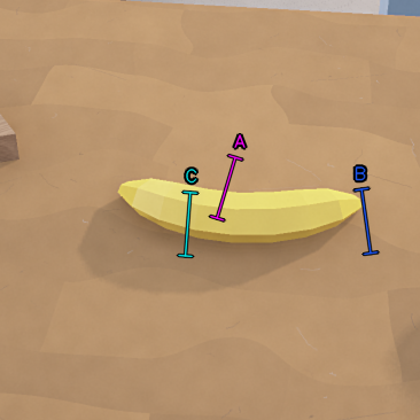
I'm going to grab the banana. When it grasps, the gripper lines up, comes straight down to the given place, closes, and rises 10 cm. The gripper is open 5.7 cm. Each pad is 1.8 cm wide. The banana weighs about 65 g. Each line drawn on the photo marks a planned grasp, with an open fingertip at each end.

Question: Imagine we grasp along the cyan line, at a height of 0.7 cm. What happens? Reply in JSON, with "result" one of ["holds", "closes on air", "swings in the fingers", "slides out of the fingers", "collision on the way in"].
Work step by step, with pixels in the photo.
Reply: Open fingertips: [185, 255] and [190, 192]
Way in: clear.
The fingers overlap it by 1.9 cm from their tips.
Width at the pads: 3.5 cm
Once gripped, the pads press on it head-on.
Weight: about 65 g
Center of mass: [236, 211], 2.8 cm horizontally from the middle of where it's gripped
The pads can hold that.
Answer: {"result": "holds"}
